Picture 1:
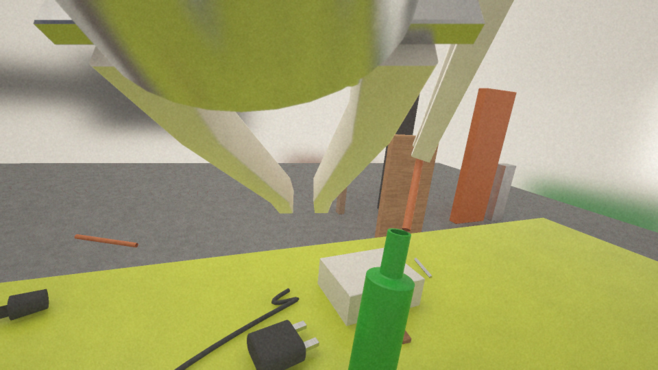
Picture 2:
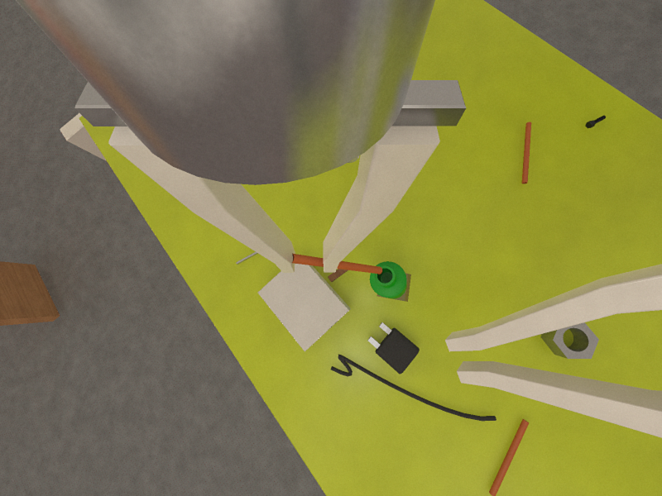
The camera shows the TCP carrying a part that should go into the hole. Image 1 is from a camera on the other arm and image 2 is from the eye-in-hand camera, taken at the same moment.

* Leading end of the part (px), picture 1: [406, 229]
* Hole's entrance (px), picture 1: [399, 232]
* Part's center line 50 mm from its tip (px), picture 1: [417, 169]
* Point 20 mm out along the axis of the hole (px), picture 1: [404, 204]
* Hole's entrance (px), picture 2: [384, 275]
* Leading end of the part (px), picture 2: [379, 270]
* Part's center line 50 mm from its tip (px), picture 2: [334, 264]
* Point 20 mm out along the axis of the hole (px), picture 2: [382, 273]
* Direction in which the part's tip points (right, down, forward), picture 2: [0.76, 0.14, 0.63]
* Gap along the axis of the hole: 1.8 mm
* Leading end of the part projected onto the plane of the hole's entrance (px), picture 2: [379, 270]
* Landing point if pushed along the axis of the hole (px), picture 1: [405, 232]

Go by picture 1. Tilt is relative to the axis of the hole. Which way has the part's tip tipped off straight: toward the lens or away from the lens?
Toward the lens, by 33.5°.

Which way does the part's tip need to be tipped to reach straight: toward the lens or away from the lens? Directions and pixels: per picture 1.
Away from the lens, by 33.5°.

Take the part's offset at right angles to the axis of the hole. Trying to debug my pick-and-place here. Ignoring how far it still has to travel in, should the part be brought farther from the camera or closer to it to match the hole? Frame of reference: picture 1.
Closer
